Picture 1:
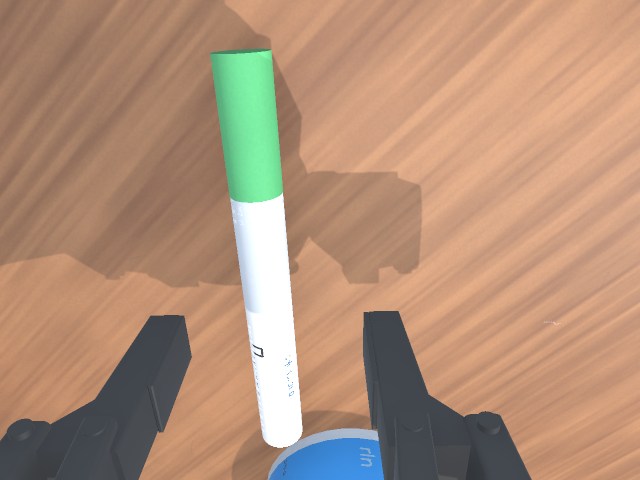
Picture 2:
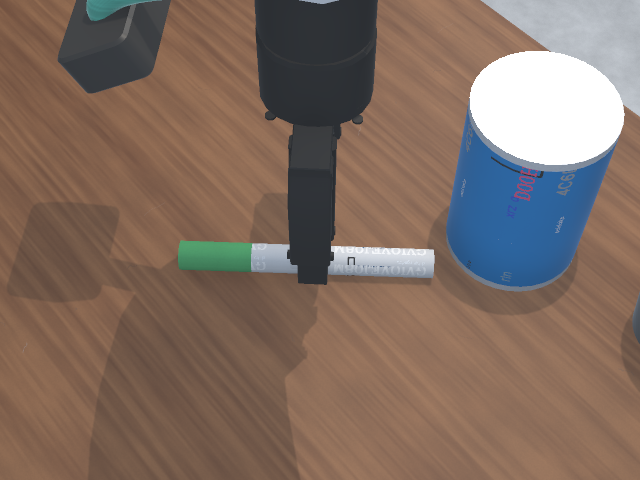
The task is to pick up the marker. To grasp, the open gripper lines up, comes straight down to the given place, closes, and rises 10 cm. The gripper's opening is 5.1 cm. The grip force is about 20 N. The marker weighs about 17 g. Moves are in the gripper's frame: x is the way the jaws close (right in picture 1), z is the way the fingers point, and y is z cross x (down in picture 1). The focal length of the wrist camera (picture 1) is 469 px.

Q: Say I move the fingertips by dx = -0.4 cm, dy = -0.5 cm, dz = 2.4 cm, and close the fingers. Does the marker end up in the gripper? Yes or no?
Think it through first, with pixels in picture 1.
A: Open fingertips: [192, 279] and [345, 276]
Their height above the table: 0.8 cm
Way in: clear.
The fingers overlap it by 0.8 cm from their tips.
Width at the pads: 1.5 cm
Once gripped, the pads press on it about 5° from head-on.
Weight: about 17 g
Center of mass: [265, 277], 0.1 cm horizontally from the middle of where it's gripped
The pads can hold that.
Answer: Yes
